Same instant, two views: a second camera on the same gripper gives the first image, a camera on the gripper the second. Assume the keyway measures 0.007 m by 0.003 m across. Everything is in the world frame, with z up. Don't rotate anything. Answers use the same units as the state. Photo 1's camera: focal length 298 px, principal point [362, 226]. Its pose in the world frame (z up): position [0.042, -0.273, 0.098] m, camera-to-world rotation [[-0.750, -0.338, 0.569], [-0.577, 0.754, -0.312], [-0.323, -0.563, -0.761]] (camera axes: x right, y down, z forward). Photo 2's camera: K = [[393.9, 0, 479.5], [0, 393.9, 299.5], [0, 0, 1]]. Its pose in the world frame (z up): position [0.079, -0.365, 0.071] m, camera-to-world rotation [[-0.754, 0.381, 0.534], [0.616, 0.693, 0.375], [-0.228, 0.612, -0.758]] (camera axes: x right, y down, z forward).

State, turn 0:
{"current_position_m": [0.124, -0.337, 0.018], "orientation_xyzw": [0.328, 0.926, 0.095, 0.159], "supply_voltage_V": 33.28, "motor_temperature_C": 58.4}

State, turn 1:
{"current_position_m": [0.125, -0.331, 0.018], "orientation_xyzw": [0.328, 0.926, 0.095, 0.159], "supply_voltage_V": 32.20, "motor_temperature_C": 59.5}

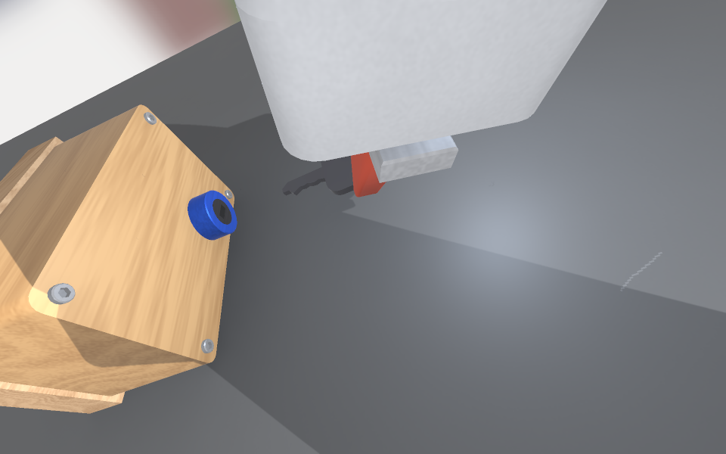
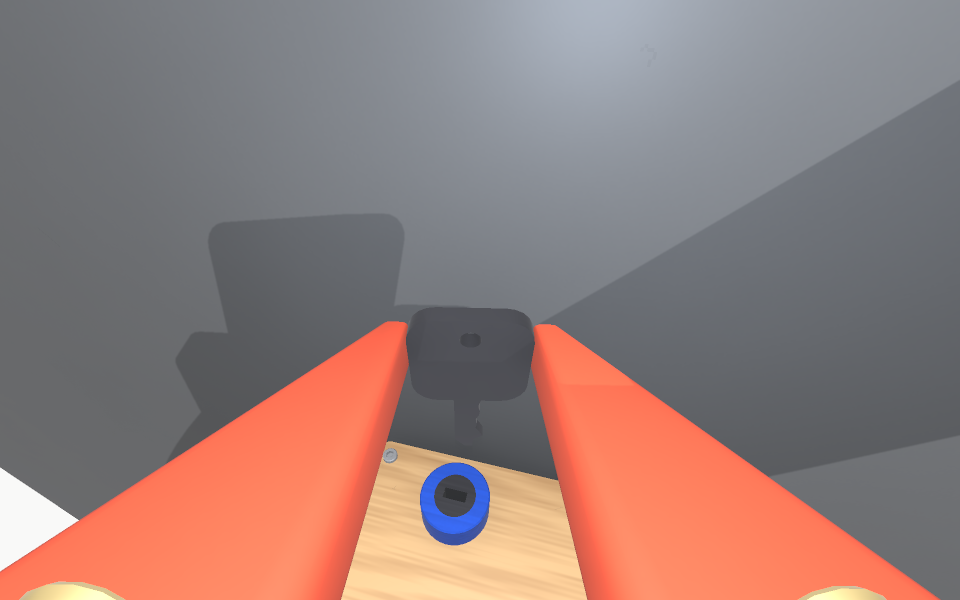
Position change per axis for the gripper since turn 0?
[0.001, 0.006, 0.000]
